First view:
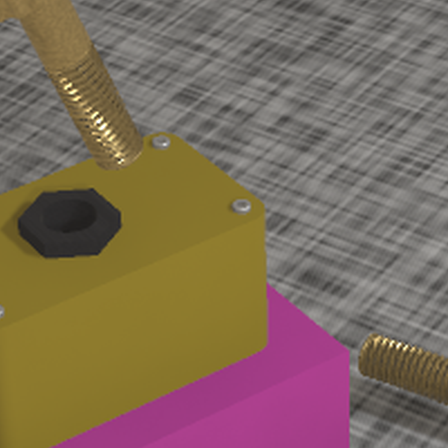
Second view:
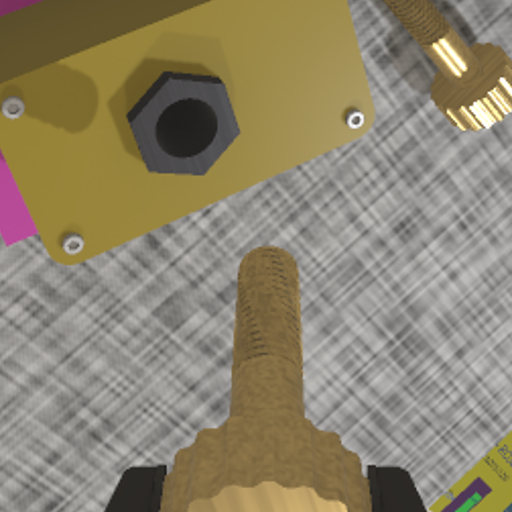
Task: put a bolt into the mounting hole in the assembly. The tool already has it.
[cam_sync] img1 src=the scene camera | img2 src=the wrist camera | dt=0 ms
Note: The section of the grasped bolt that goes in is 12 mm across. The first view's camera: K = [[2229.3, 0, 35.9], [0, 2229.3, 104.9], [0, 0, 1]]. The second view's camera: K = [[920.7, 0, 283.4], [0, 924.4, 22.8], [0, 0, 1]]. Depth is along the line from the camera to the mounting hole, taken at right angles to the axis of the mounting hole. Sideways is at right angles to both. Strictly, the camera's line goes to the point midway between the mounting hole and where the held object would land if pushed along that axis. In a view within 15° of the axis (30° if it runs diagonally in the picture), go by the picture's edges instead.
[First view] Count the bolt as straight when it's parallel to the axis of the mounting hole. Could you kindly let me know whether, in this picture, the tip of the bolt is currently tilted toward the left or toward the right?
The tip is tilted toward the right.

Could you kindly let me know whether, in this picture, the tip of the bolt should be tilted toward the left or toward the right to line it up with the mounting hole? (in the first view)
The tip should be tilted toward the left.

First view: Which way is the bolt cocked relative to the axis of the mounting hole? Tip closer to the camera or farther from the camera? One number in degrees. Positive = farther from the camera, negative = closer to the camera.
6

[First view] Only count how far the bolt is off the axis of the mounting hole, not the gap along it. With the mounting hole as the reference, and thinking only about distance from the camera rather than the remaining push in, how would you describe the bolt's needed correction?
Further from the camera

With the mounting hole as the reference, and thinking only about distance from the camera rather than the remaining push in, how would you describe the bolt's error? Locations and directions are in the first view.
Closer to the camera than the target
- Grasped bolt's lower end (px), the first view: [120, 153]
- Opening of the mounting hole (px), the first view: [69, 215]
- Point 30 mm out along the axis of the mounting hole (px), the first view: [60, 108]
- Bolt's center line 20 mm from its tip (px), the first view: [85, 88]
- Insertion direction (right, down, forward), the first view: [0.07, 0.84, 0.54]
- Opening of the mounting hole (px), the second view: [186, 128]
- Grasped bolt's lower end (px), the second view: [268, 270]
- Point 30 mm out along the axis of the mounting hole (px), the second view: [229, 196]
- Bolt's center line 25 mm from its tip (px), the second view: [267, 359]
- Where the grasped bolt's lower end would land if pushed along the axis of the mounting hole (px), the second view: [226, 201]
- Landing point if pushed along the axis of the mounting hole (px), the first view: [126, 253]
